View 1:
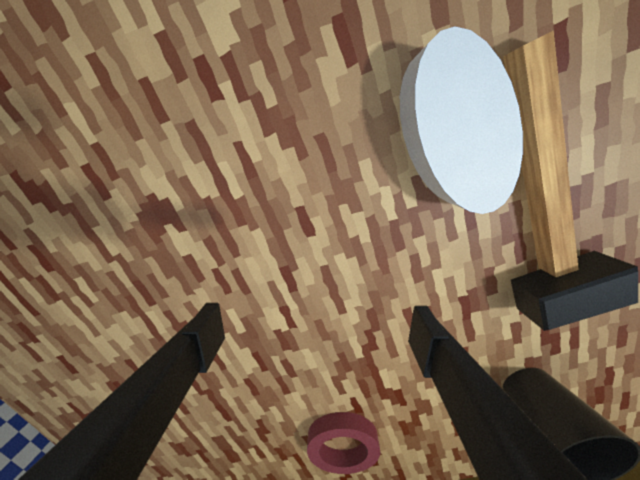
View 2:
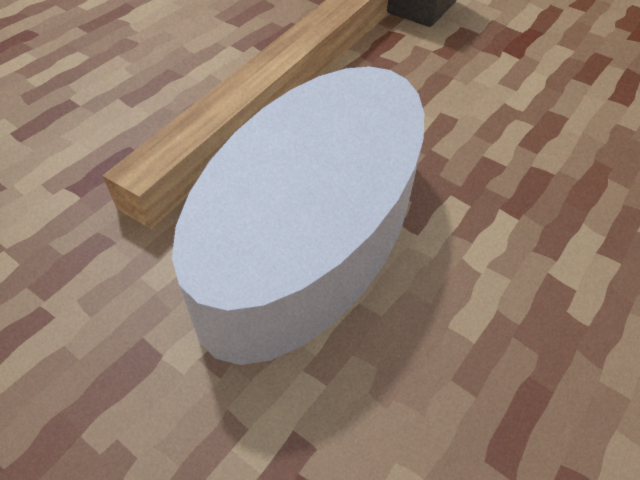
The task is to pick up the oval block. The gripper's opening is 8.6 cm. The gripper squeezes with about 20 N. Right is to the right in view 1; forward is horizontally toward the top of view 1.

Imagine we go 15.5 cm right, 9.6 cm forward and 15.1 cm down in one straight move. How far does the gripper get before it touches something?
About 19.2 cm
